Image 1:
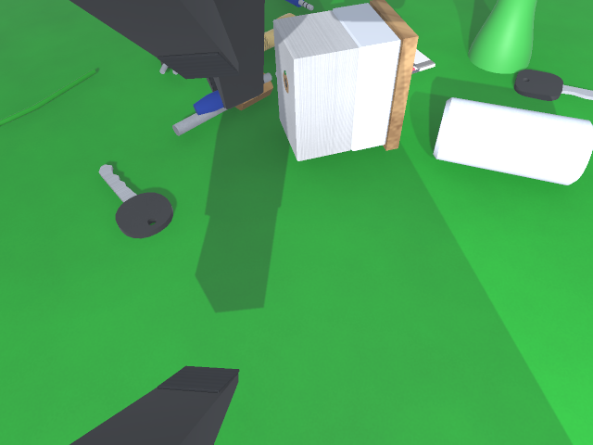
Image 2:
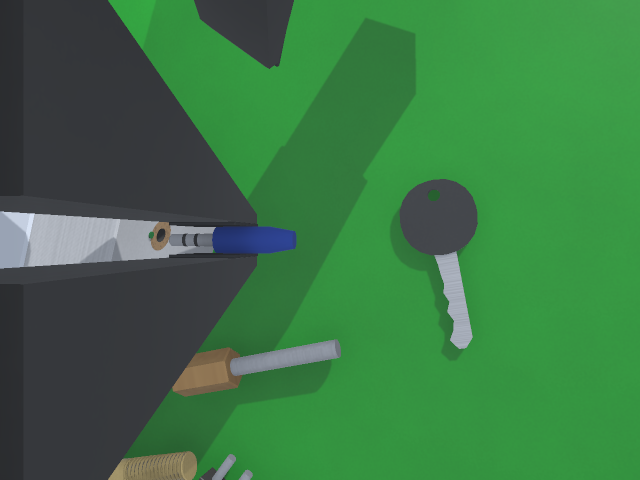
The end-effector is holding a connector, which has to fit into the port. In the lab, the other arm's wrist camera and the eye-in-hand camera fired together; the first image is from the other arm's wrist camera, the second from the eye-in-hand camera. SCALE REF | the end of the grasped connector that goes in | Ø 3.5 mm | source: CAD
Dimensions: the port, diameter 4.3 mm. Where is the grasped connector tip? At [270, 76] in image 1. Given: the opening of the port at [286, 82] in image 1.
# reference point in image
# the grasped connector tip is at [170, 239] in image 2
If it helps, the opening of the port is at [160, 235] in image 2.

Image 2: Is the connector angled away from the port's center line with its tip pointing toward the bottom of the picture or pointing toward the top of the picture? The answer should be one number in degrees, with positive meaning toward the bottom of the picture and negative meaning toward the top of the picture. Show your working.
Tip at [170, 239]
30 mm back along its center line: [272, 239]
If it were straight, that would be at [265, 267]
The difference has a component of 28.7 px toward the top of the picture
At about 3.71 px/mm, that's 28.7 / 3.71 = 7.7 mm
Its rear end leans asin(7.7 / 30) = 15° that way, so its tip points toward the bottom of the picture
=> 15

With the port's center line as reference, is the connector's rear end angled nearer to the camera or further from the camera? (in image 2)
Further

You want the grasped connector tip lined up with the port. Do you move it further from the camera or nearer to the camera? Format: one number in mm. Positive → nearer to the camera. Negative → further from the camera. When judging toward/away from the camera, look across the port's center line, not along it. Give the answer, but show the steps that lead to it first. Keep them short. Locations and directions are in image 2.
Image 2: tip at [170, 239], port at [160, 235]
Image 1: tip at [270, 76], port at [286, 82]
Let g be the gap along the axis, d the offset away from image 2's camera, and s the offset downward in image 2
s ≈ 0.5 mm
In image 2 it looks 3.0 mm out along the axis: 0.83 g + 0.55 d = 3.0
In image 1 it looks -3.9 mm across the axis (down is positive): 0.75 d - 0.66 s = -3.9
Solving: g = 6.8 mm, d = -4.8 mm
=> -4.8
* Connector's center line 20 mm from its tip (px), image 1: [229, 94]
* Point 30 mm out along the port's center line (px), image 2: [250, 261]
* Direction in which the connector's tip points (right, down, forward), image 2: [-0.98, 0.00, 0.19]
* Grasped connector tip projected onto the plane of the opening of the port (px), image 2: [151, 234]
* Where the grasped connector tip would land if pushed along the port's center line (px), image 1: [285, 73]

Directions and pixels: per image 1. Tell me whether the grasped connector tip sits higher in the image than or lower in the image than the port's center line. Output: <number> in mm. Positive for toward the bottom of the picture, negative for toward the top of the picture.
-3.9

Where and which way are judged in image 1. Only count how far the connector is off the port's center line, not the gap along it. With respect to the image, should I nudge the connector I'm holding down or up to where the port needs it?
down
